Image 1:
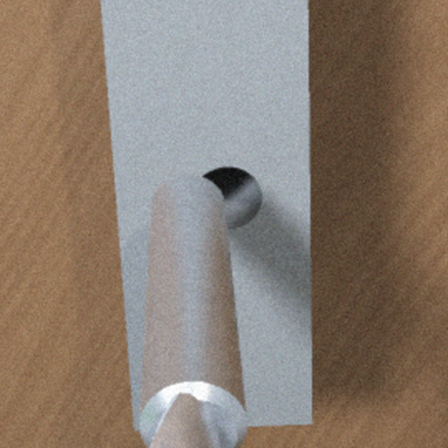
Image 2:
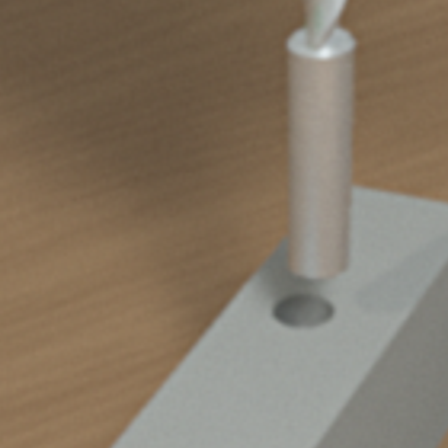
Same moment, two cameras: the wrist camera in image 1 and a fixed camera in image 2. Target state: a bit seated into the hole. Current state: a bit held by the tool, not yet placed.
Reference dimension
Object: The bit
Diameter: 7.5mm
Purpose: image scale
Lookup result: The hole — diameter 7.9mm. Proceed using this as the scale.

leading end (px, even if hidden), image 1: (187, 203)
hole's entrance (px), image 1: (227, 198)
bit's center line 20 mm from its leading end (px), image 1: (191, 339)
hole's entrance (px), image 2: (303, 311)
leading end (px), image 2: (318, 268)
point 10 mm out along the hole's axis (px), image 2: (302, 242)
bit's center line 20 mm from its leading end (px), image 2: (320, 115)
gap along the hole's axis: 10 mm
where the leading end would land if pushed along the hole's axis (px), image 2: (319, 339)
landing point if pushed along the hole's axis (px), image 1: (186, 158)
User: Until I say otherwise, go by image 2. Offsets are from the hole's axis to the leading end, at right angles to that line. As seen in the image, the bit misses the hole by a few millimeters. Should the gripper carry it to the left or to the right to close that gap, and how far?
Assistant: To the left, 2 mm
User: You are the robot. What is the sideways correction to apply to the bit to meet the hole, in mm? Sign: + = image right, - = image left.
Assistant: -2 mm
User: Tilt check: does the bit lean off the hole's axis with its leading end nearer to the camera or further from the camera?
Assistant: nearer
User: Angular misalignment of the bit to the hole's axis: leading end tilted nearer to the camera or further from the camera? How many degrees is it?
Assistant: 2° nearer
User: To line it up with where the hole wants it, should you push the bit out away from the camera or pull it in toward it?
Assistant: Push out
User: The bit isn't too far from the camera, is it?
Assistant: No, it isn't.
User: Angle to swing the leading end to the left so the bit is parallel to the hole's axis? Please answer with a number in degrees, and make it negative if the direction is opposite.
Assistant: -1
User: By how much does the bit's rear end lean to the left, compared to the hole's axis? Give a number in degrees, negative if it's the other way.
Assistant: -1
